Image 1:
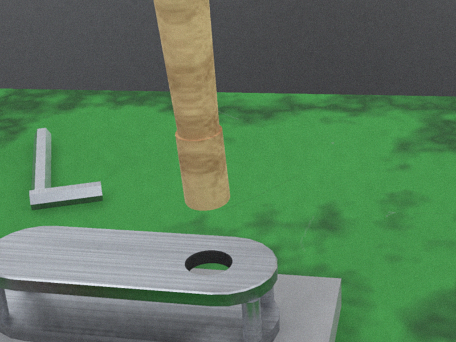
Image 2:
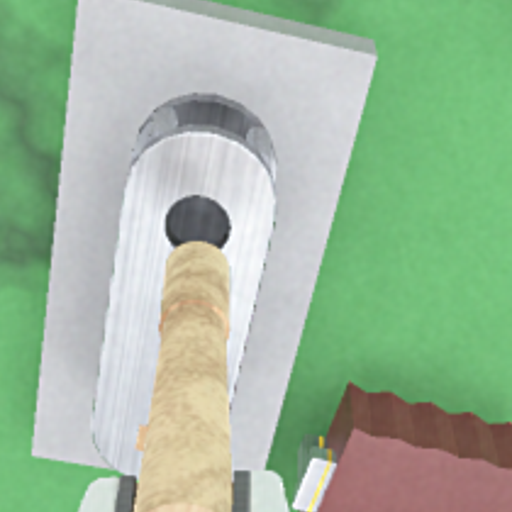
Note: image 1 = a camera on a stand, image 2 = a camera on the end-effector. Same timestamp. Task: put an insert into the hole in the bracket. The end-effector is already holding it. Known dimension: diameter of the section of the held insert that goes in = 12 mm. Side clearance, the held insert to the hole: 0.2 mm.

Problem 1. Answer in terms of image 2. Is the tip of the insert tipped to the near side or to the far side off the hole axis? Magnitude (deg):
Near side, 3°
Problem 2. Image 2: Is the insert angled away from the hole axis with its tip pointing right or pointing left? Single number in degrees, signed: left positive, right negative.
1
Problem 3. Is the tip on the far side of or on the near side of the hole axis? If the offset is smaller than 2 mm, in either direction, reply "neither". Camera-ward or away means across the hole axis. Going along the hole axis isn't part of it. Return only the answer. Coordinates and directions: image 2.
neither
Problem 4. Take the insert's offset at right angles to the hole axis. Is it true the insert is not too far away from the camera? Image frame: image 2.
Yes
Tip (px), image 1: [207, 200]
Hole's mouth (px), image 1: [208, 262]
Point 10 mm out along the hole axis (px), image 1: [206, 230]
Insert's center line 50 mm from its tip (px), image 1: [183, 15]
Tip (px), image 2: [197, 269]
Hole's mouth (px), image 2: [197, 227]
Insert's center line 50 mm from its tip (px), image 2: [187, 443]
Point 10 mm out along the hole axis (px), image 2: [195, 250]
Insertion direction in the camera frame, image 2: [-0.01, -0.64, 0.77]
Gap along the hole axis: 19.7 mm
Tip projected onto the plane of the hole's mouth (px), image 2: [202, 221]
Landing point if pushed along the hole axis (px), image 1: [212, 264]
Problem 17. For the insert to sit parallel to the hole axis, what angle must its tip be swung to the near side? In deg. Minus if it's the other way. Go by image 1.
1
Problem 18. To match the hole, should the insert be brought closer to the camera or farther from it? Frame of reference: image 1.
Farther
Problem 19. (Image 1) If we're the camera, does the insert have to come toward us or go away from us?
away from us
